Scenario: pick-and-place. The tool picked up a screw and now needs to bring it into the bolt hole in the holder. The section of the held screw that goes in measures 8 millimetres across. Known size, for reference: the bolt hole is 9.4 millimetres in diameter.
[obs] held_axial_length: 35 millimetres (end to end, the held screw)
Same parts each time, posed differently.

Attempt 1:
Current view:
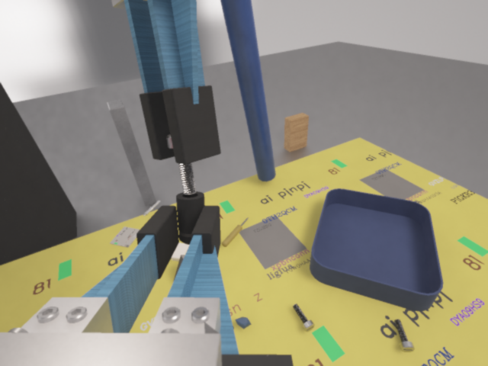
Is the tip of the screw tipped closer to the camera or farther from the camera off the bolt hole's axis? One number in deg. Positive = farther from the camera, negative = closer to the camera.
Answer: 2.3
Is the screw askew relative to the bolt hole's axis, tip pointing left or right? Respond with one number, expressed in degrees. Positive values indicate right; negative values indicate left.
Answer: 6.4
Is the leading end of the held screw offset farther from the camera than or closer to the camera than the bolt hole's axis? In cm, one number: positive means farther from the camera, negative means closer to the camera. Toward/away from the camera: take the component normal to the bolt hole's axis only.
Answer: 0.2

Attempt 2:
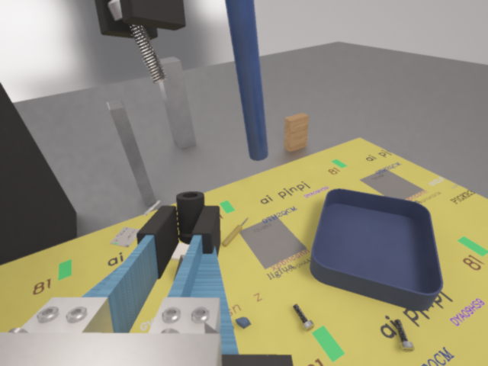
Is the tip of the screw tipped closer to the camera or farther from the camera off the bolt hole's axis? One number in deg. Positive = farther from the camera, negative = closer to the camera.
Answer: 15.6
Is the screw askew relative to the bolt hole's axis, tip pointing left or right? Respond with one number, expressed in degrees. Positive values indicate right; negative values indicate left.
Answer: 20.3
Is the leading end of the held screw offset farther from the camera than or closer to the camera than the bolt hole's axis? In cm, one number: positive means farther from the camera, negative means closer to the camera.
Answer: -0.8

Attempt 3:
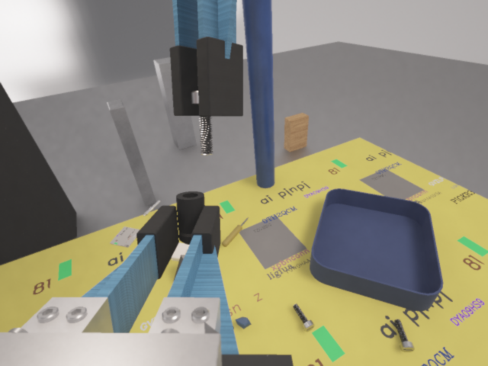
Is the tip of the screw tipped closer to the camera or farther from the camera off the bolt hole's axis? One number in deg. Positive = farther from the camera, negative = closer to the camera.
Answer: 0.0
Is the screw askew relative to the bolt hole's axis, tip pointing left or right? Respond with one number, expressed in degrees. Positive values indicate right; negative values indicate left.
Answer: 0.0
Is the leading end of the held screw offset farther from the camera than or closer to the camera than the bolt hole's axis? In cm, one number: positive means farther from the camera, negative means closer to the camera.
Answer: 0.4

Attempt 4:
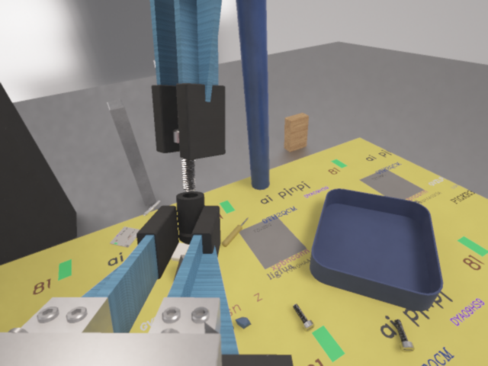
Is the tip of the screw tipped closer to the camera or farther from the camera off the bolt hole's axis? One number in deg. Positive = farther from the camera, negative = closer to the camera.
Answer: 2.0
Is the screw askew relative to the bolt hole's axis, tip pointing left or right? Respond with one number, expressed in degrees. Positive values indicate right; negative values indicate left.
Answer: -0.7
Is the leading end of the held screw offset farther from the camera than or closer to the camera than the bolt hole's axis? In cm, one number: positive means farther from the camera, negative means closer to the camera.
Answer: 0.1

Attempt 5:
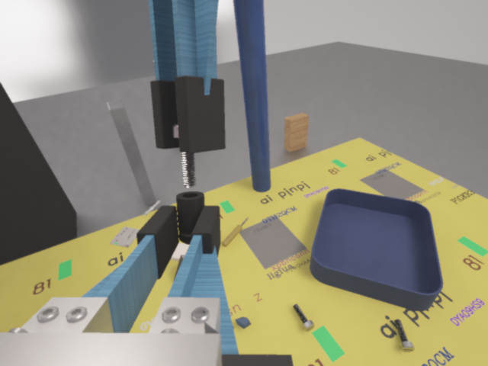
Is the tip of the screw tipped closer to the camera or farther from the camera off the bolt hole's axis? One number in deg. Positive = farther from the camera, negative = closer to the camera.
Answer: 0.0
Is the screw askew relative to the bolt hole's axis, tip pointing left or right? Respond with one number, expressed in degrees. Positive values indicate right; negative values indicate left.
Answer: 0.0
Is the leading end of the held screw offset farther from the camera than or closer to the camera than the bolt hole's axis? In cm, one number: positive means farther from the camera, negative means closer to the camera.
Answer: 0.0
